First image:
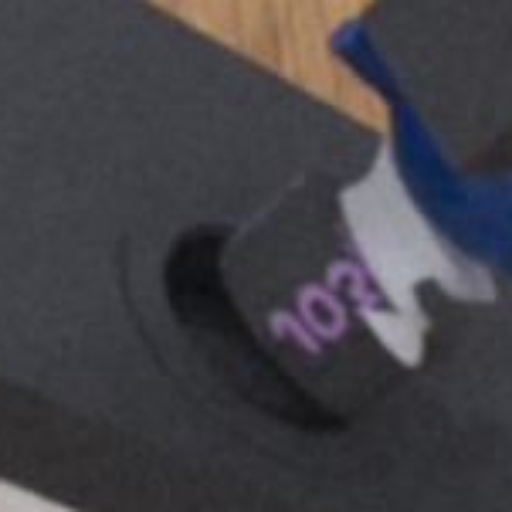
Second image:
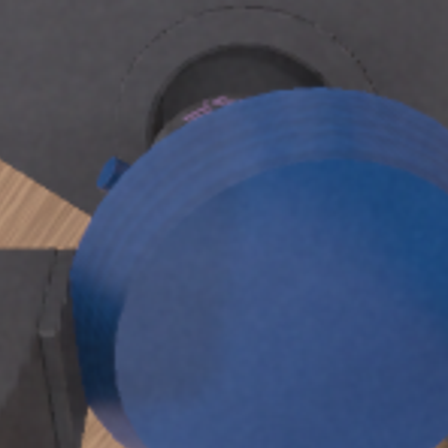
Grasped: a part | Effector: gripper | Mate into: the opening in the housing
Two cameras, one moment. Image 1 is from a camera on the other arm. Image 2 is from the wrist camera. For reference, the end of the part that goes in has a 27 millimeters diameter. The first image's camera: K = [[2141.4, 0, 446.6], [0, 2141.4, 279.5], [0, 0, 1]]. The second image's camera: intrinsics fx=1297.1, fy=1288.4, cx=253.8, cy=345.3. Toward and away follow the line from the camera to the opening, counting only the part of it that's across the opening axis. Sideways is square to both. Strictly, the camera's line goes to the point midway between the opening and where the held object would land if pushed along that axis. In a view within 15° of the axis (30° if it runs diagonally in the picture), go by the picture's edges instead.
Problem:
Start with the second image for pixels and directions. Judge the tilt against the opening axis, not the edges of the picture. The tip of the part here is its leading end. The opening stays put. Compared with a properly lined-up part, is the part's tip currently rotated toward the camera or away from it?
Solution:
The tip is rotated 5° away from the camera.
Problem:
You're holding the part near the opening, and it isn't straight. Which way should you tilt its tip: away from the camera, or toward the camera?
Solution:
toward
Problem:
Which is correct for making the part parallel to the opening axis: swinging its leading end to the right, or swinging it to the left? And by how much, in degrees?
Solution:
16° right
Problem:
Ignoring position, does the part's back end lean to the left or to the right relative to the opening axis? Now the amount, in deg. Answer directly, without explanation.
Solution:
16° right
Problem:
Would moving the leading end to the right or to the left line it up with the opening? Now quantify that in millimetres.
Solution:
1.7 mm right
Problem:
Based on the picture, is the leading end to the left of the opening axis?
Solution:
yes
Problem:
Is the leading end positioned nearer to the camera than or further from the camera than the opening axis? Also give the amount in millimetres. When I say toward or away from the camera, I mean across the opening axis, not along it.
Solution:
4.4 mm further
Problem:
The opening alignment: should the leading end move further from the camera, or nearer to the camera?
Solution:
nearer
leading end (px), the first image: (294, 334)
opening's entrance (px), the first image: (271, 326)
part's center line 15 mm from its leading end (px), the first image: (389, 254)
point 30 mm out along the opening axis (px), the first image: (428, 167)
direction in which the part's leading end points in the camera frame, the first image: [-0.75, 0.63, 0.20]
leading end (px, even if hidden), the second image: (228, 175)
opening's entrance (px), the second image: (247, 141)
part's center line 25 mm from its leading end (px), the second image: (264, 245)
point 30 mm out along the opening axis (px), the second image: (228, 230)
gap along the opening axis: 3.8 mm
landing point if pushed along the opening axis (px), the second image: (231, 164)
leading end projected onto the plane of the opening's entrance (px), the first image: (274, 354)
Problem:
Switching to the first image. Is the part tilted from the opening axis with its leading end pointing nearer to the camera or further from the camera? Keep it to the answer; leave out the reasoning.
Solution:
nearer
